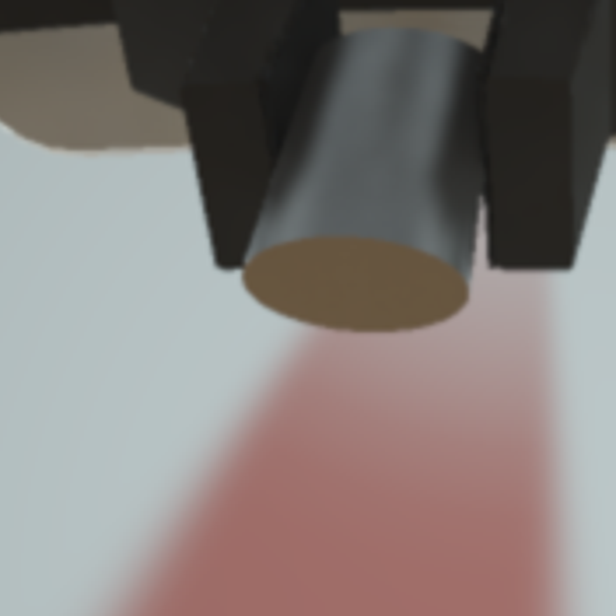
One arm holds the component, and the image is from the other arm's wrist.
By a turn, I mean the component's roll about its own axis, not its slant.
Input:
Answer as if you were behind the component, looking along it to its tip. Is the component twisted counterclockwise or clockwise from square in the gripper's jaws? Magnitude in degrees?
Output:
counterclockwise, 7°
